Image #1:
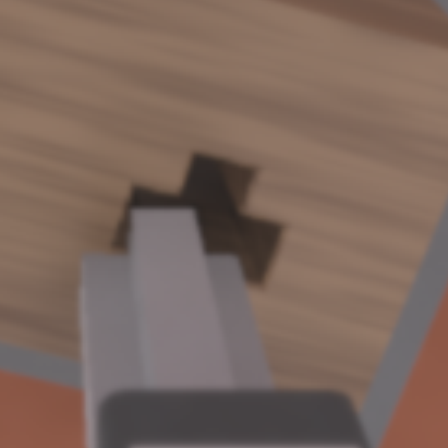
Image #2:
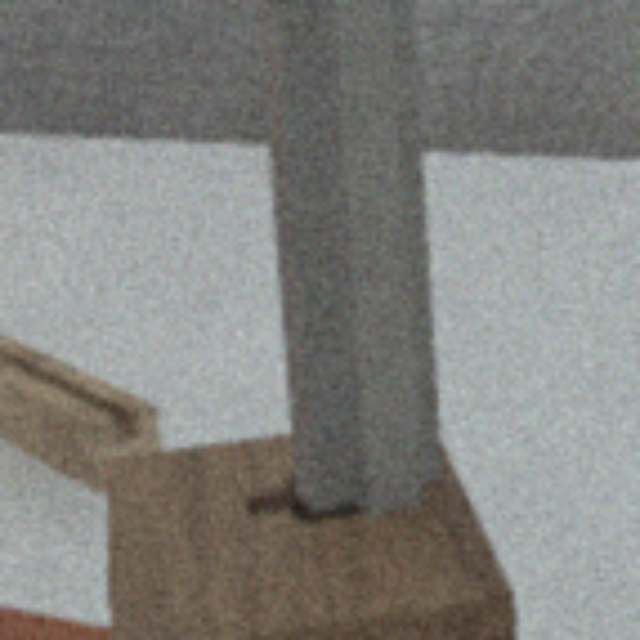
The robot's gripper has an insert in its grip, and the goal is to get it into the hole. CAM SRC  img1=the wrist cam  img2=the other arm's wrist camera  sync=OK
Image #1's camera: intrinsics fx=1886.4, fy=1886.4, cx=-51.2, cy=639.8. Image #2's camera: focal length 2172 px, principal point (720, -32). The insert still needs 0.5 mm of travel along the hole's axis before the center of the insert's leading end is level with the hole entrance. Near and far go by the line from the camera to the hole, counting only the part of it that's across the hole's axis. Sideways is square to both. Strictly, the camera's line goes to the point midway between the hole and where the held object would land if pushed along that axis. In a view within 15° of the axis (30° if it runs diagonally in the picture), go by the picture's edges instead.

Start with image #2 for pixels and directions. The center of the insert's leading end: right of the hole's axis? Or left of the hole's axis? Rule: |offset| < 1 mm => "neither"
Right
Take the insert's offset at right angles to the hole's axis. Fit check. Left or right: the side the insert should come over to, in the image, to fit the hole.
Left
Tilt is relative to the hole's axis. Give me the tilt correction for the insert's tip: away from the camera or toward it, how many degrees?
Toward the camera, 3°
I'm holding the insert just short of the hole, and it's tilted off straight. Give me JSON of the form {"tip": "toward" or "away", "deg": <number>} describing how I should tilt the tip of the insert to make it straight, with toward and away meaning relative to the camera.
{"tip": "toward", "deg": 3}
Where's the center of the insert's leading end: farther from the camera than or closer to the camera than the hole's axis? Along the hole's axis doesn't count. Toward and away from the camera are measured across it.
Closer
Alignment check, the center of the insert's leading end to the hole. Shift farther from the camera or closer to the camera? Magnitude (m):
0.002 m farther
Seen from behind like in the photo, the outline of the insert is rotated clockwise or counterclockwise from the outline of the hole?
counterclockwise
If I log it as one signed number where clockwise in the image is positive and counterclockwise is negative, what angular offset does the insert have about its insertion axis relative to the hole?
-15°
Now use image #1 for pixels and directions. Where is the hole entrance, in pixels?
(199, 237)
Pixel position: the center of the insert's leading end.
(157, 282)
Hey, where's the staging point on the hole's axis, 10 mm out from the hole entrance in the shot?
(215, 277)
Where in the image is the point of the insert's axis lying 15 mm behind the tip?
(167, 344)
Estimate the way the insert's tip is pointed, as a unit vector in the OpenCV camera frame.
[0.04, -0.50, 0.86]
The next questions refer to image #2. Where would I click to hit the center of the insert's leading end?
(370, 489)
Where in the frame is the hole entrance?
(320, 493)
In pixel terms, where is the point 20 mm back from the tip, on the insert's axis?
(356, 300)
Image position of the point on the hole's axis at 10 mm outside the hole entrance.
(312, 398)
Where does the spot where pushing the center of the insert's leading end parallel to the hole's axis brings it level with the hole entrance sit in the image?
(370, 494)
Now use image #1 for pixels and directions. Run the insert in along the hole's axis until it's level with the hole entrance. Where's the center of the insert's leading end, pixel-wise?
(156, 280)
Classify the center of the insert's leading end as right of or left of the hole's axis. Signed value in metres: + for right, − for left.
-0.005
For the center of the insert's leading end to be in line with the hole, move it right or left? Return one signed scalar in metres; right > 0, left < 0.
+0.005
